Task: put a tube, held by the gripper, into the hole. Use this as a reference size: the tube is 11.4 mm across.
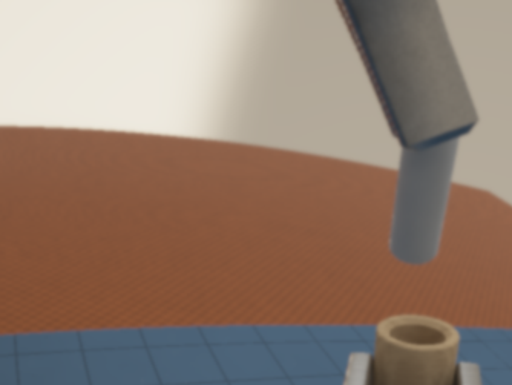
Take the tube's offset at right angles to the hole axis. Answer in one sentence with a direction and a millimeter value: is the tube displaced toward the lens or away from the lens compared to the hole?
It is displaced 1.5 mm toward the lens.

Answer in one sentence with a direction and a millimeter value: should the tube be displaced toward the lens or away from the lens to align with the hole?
It should be displaced 1.5 mm away from the lens.

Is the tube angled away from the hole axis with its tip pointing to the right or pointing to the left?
Left

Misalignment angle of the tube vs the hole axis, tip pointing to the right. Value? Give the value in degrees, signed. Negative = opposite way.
-2

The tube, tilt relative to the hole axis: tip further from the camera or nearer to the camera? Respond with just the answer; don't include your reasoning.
Further

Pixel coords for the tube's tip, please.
(412, 250)

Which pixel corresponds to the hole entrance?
(418, 330)

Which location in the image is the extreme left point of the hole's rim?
(389, 327)

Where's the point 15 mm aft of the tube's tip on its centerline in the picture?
(421, 197)

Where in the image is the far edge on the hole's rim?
(419, 319)

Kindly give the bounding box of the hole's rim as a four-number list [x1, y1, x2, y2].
[389, 319, 446, 342]

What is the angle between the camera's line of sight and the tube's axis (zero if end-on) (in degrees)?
54

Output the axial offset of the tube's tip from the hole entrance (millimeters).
20.9

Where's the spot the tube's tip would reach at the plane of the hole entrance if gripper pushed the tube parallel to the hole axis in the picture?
(404, 331)

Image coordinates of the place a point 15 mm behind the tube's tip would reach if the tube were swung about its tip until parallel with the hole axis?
(419, 188)

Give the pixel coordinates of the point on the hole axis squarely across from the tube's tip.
(427, 250)

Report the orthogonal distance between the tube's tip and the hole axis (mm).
3.7
